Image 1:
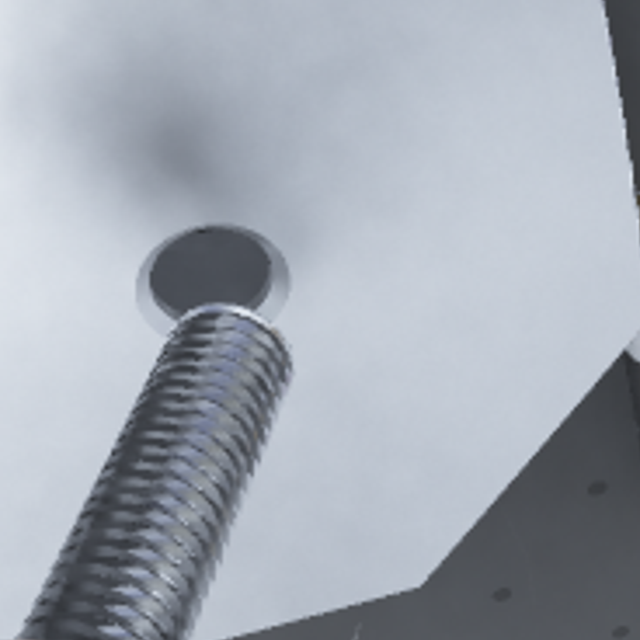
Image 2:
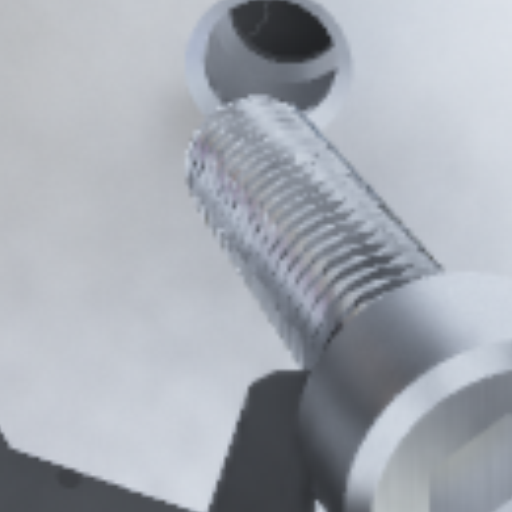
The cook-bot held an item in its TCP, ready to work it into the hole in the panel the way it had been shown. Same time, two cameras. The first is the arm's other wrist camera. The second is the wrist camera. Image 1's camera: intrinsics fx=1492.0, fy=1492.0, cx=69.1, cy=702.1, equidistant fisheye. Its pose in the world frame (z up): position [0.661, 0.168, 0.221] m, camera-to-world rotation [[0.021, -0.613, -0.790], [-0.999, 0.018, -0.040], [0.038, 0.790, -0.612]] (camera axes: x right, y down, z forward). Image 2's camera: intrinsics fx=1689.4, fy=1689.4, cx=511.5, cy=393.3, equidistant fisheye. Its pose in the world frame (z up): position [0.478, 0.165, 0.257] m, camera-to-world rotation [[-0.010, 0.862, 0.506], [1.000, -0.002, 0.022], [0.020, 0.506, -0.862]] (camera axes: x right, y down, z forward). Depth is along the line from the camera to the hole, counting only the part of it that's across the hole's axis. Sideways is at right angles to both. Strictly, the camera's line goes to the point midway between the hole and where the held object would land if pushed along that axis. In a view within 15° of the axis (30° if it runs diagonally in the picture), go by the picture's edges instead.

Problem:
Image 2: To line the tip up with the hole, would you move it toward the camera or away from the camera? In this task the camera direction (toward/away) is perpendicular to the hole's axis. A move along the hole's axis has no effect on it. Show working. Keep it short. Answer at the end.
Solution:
Image 2: tip at (251, 160), hole at (268, 67)
Image 1: tip at (233, 354), hole at (213, 288)
Let g be the gap along the axis, d the offset away from image 2's camera, and s the offset to the right in image 2
s ≈ 1.5 mm
In image 2 it looks 10.4 mm out along the axis: 0.35 g + 0.94 d - 0.01 s = 10.4
In image 1 it looks 8.2 mm out along the axis: 0.6 g - 0.67 d - 0.43 s = 8.2
Solving: g = 19.2 mm, d = 3.9 mm
Final answer: toward
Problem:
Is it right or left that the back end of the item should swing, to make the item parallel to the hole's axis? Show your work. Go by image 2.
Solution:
Tip at (251, 160)
50 mm back along its center line: (403, 361)
If it were straight, that would be at (183, 387)
The difference has a component of 203.5 px right
At about 11.66 px/mm, that's 203.5 / 11.66 = 17.5 mm
Its back end leans asin(17.5 / 50) = 20° that way, so its tip points left
Final answer: left
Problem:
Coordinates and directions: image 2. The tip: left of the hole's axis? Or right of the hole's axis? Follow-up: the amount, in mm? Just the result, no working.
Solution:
right, 1.5 mm
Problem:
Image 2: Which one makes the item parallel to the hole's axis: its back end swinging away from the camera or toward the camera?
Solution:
away
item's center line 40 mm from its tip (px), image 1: (127, 588)
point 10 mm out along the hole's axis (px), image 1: (221, 335)
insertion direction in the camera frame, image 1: [-0.04, -0.79, 0.61]
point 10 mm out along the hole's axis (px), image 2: (258, 96)
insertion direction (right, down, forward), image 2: [-0.02, -0.51, 0.86]
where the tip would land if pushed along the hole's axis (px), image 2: (270, 100)
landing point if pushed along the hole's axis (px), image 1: (215, 261)
